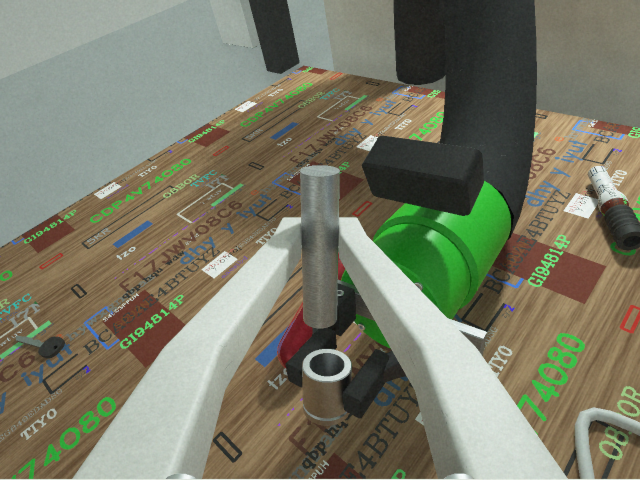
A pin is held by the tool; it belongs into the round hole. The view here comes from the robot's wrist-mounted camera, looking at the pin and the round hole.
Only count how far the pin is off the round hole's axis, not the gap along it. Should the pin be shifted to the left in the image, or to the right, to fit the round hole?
It should be shifted to the right.

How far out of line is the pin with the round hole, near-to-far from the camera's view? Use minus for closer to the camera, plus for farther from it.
-3.3 mm

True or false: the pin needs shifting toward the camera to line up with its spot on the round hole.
False
